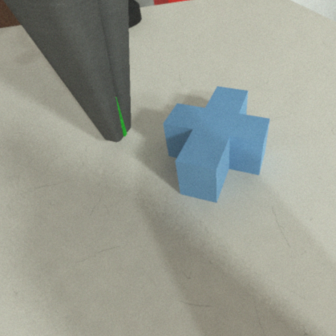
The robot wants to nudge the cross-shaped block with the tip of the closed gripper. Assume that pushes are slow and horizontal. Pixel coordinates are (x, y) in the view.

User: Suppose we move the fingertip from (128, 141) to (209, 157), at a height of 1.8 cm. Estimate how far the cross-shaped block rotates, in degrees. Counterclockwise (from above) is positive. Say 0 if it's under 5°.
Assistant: 31
